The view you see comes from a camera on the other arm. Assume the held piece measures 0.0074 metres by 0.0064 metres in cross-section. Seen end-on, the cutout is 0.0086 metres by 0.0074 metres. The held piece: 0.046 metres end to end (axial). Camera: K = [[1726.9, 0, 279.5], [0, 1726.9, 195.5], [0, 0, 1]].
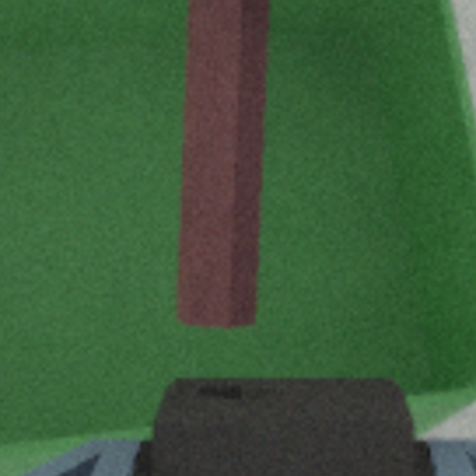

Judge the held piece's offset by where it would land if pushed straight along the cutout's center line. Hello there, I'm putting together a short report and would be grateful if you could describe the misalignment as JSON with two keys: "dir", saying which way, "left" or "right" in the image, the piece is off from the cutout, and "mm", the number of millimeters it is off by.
{"dir": "left", "mm": 2.3}
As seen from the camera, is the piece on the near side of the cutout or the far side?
near
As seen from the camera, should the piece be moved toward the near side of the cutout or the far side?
far
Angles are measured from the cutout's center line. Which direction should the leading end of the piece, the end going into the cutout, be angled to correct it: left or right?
right
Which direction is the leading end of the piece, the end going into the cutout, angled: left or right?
left
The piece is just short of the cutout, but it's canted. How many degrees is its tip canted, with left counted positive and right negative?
+3°
